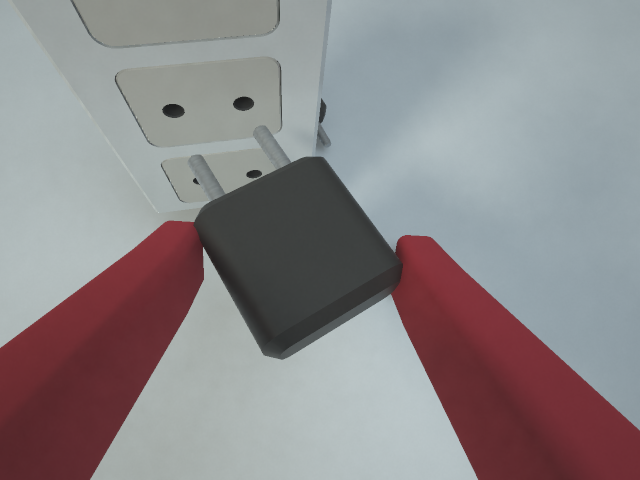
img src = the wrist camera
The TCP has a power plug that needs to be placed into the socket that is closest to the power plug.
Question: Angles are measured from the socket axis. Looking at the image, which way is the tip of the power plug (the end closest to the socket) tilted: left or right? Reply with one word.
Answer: left
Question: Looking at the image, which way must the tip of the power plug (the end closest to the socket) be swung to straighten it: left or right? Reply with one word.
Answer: right
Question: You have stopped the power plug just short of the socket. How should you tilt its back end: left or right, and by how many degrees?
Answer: Left, 21°
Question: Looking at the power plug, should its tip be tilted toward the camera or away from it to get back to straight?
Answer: toward
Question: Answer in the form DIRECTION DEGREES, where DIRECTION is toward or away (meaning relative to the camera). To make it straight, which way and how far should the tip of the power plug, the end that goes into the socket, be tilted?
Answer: toward 6
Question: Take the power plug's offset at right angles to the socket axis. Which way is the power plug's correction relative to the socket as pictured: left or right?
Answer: Left
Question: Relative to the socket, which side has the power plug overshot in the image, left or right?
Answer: Right
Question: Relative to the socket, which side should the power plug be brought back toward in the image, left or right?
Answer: Left
